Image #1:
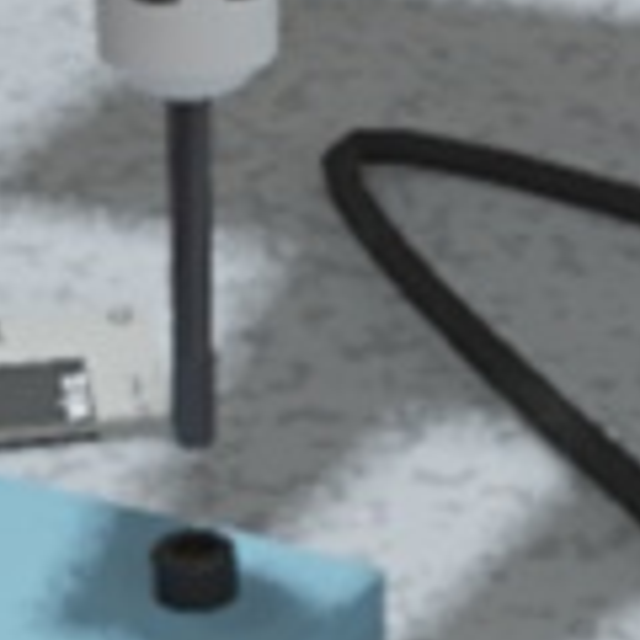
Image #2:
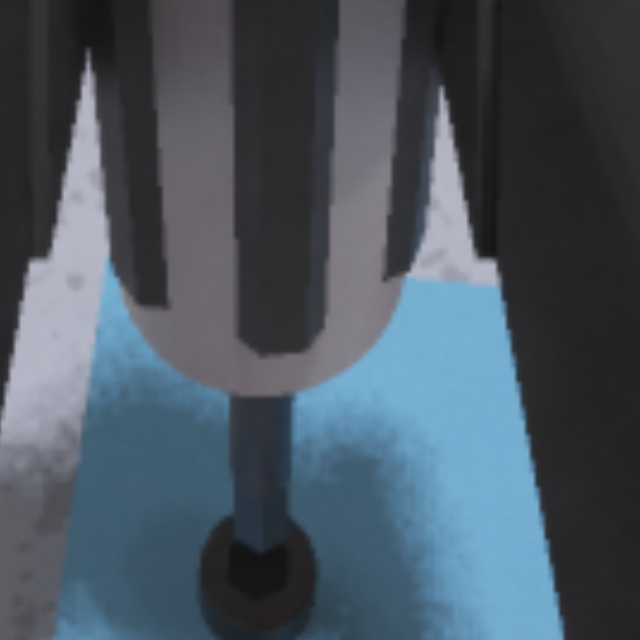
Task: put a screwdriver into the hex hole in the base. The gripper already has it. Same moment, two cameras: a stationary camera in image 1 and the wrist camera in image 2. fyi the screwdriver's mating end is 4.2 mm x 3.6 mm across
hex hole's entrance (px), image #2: [258, 566]
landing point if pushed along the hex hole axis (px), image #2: [257, 581]
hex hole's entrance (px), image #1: [193, 546]
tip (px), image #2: [261, 522]
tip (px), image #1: [194, 444]
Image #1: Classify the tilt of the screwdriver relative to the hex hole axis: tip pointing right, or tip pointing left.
left
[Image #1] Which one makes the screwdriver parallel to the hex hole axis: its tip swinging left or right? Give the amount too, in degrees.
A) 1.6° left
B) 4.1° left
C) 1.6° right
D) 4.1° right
C
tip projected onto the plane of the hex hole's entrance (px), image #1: [199, 542]
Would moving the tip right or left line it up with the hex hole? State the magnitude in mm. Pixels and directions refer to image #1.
left, 0.5 mm
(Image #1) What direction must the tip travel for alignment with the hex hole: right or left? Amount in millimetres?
left, 0.5 mm
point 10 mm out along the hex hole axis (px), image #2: [262, 511]
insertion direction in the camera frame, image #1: [0.03, 0.91, 0.42]
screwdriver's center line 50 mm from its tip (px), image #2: [261, 164]
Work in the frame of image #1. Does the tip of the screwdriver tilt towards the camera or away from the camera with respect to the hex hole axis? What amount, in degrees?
away, 0.2°
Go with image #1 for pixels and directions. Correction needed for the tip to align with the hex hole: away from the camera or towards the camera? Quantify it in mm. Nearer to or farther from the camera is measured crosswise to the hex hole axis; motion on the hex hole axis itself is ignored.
towards, 0.9 mm
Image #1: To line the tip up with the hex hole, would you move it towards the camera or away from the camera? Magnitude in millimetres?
towards, 0.9 mm
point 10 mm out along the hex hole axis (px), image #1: [189, 455]
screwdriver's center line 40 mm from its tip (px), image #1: [186, 49]
